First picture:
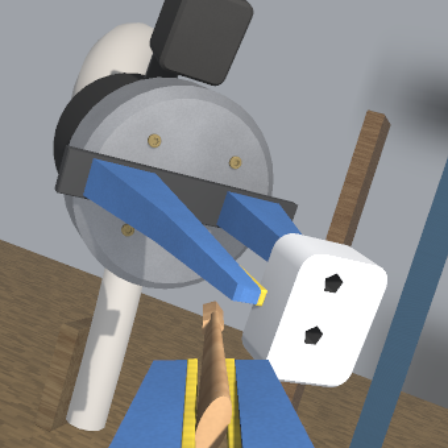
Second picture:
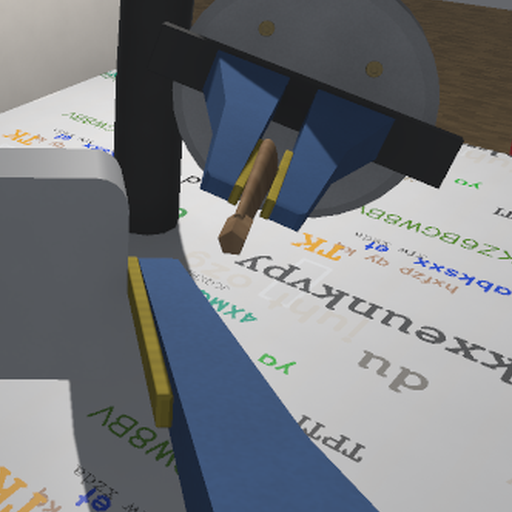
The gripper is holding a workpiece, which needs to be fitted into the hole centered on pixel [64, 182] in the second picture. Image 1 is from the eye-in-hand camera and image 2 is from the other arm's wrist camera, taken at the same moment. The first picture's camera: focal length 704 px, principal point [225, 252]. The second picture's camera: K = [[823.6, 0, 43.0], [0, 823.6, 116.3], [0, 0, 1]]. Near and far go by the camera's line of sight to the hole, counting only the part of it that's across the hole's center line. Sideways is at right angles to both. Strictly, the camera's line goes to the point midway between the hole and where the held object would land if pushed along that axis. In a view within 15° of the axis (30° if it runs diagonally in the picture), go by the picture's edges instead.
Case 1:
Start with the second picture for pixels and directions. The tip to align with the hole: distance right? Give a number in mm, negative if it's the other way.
-25

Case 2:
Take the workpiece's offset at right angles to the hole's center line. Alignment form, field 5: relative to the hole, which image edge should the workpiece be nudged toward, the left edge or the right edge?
Left edge

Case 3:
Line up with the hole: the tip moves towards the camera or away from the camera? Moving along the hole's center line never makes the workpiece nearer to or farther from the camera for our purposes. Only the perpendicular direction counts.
towards

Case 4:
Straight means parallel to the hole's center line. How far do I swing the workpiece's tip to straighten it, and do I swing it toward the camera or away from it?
7°, away from the camera

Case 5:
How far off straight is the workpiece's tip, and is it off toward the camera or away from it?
7°, toward the camera

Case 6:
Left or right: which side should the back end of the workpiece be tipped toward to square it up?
Left

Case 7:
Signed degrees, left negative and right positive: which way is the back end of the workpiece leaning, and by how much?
+19°
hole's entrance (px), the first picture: [333, 283]
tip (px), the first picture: [212, 310]
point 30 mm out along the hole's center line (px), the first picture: [405, 341]
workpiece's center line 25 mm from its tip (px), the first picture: [212, 357]
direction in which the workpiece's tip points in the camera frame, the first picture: [-0.02, -0.28, 0.96]
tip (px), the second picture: [231, 243]
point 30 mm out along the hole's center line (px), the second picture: [64, 133]
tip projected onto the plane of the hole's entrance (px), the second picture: [232, 245]
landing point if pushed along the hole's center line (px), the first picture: [210, 308]

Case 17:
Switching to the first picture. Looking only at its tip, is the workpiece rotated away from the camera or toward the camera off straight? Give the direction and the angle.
Away from the camera, 18°

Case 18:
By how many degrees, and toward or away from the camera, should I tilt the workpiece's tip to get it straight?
18 degrees, toward the camera.
